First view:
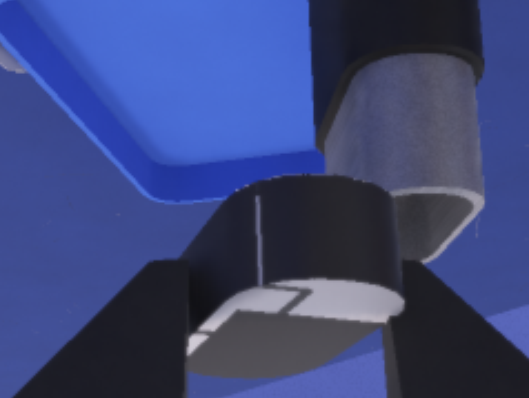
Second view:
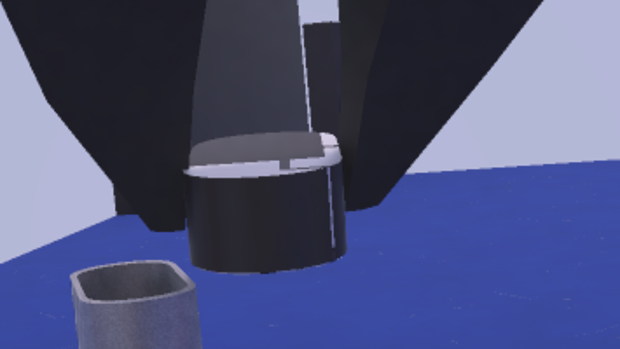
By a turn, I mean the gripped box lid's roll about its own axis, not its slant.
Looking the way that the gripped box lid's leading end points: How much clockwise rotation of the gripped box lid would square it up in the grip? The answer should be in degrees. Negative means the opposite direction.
-19
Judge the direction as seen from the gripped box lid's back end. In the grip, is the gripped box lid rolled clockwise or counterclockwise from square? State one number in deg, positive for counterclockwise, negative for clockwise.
-19
